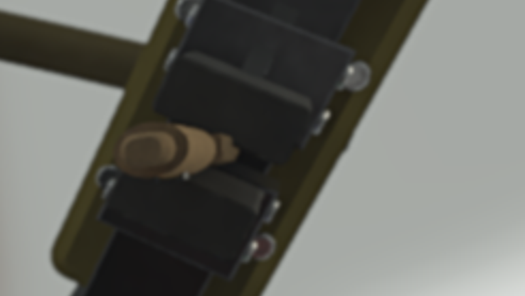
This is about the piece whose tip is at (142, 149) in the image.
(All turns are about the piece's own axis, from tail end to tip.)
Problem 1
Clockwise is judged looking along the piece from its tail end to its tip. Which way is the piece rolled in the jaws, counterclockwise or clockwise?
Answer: Clockwise
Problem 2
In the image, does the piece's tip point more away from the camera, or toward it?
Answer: Toward
